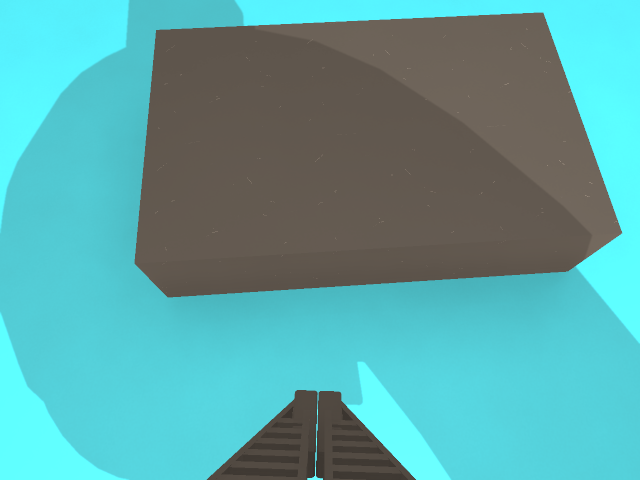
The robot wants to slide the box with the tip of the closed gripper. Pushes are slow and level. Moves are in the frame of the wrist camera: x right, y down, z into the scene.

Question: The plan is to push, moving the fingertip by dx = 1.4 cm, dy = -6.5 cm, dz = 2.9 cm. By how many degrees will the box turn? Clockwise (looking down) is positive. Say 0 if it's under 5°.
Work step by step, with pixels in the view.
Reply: The push goes from (317, 403) to (358, 187).
In the view, it goes mostly up.
The center of mass is at (361, 150). Projected to the push's height, it's at (364, 129).
The push's line passes through the center of mass.
Pushing up, through the center of mass, slides it with almost no turn.
Answer: 0

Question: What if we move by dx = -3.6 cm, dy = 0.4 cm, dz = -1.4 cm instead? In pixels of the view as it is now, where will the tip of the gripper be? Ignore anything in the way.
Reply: (179, 438)

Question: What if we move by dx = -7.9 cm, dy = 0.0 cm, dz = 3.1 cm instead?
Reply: (93, 372)
